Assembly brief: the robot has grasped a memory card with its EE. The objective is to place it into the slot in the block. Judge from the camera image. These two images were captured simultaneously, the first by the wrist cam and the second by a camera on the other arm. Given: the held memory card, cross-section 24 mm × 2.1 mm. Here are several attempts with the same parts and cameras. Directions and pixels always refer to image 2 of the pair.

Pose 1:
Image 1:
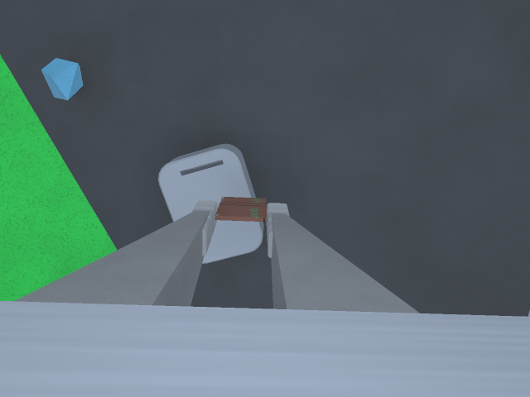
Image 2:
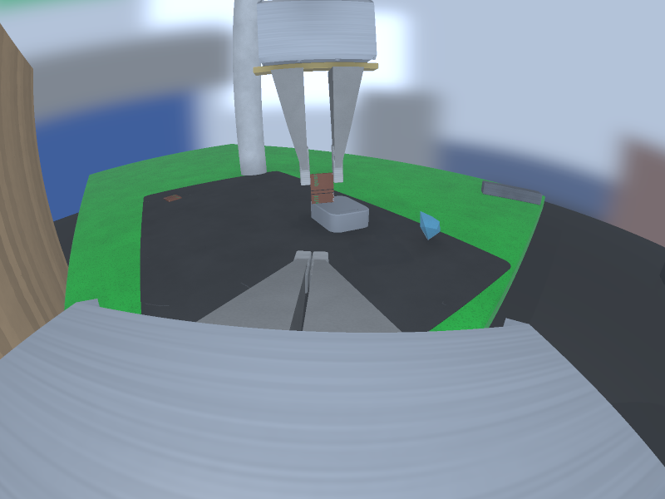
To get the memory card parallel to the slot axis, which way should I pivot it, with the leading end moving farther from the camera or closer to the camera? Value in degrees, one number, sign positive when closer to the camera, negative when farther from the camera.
+0.7
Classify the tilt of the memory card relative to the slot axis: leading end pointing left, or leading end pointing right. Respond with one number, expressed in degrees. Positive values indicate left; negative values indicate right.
-2.5
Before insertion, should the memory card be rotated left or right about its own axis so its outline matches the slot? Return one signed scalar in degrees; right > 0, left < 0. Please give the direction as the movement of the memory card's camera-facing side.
+18.6
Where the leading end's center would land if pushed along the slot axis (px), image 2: (322, 207)
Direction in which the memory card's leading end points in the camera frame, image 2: [0.04, 0.89, 0.45]
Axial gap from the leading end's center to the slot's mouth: 5.0 mm

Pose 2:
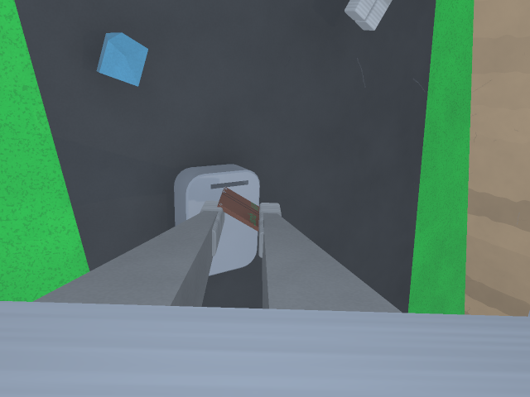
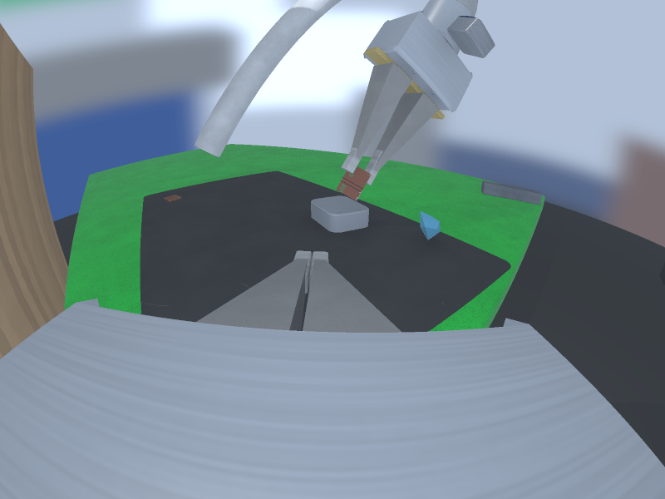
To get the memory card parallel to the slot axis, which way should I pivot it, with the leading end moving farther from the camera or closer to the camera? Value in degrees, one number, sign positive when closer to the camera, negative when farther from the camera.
-17.5
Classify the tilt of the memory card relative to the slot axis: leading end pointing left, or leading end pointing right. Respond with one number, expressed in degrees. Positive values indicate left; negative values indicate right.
+27.9
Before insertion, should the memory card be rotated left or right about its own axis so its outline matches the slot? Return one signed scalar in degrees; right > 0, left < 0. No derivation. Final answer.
+29.5
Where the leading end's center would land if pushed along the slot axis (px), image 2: (345, 209)
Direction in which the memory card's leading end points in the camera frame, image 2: [-0.49, 0.86, 0.16]
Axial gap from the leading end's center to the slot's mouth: 15.4 mm

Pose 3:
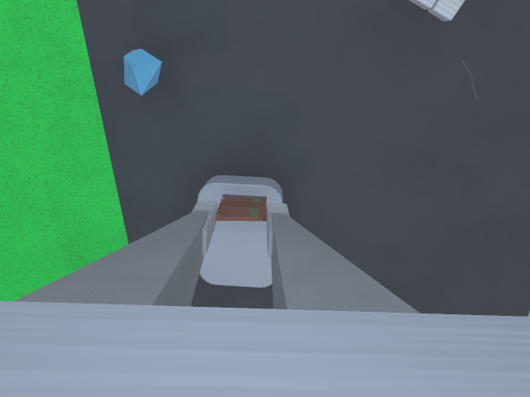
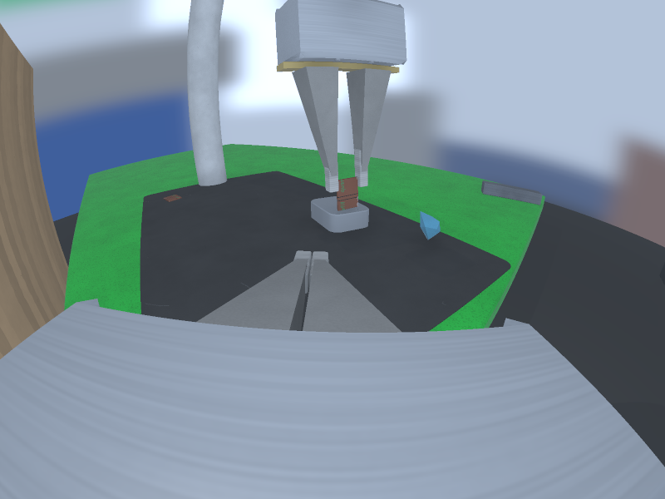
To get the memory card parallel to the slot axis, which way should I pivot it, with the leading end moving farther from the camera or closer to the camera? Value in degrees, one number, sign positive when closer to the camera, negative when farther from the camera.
+2.1
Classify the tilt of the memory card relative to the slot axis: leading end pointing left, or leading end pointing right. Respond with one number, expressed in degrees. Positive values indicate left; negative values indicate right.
-2.8
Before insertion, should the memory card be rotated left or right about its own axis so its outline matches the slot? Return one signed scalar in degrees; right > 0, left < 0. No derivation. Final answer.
-1.3
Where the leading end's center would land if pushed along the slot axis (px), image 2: (347, 210)
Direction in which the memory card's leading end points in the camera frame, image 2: [0.05, 0.88, 0.47]
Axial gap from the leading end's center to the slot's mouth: 2.5 mm

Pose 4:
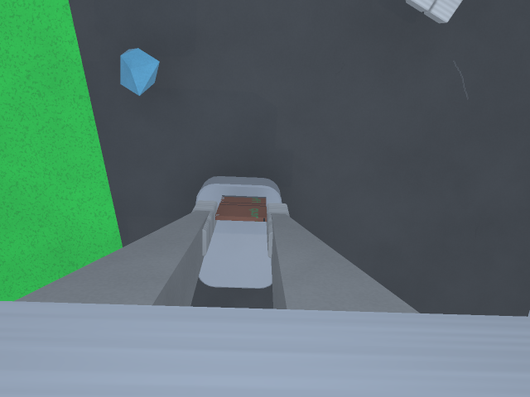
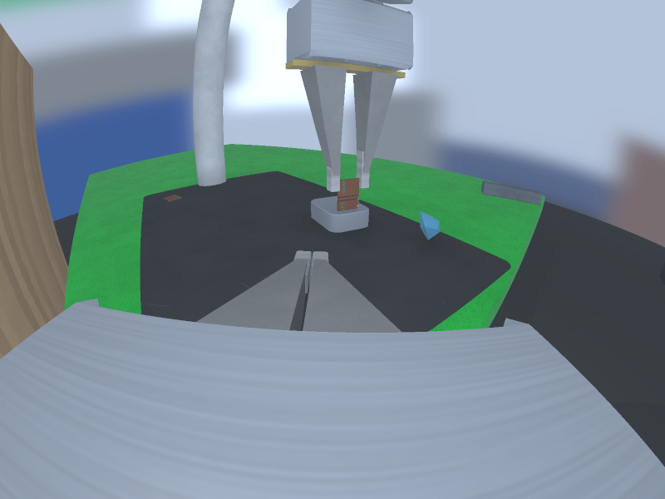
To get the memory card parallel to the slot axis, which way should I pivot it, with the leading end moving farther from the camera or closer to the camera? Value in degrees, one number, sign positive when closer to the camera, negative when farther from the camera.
0.0
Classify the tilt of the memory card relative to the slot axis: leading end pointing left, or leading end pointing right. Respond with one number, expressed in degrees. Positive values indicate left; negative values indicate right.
0.0
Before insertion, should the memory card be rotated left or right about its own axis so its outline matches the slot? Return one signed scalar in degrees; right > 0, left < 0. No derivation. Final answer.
0.0
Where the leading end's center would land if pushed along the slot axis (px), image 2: (347, 210)
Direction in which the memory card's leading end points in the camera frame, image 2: [0.00, 0.90, 0.44]
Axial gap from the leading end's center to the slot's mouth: 1.5 mm

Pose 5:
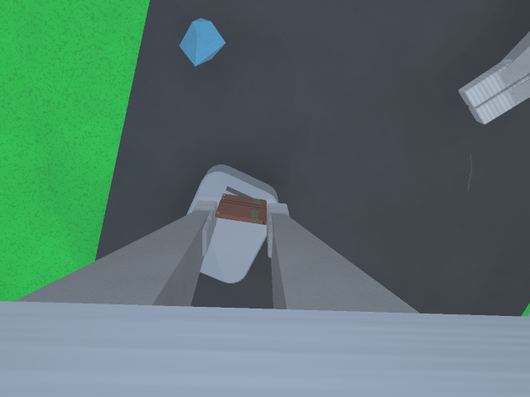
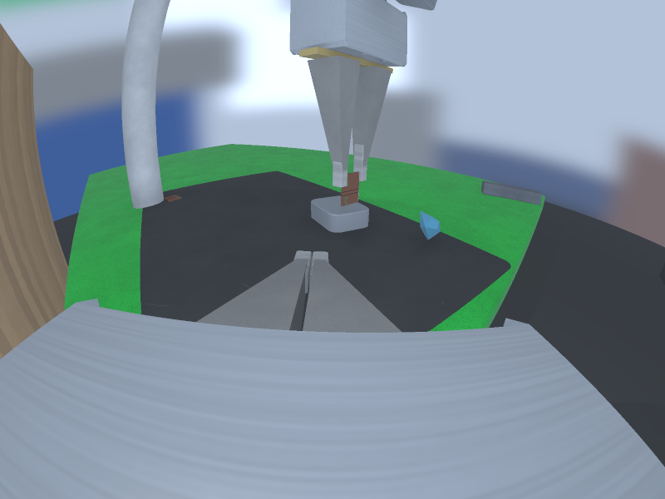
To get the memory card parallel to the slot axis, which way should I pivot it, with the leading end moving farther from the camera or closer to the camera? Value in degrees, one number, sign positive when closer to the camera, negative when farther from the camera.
0.0
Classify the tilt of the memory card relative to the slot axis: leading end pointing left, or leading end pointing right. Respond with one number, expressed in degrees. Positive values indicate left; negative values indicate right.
0.0
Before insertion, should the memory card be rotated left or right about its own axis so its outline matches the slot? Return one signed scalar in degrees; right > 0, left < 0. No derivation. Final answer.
-16.7
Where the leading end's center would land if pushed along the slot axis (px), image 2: (349, 211)
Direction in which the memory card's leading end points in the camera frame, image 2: [0.00, 0.90, 0.44]
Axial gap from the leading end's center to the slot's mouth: 7.8 mm
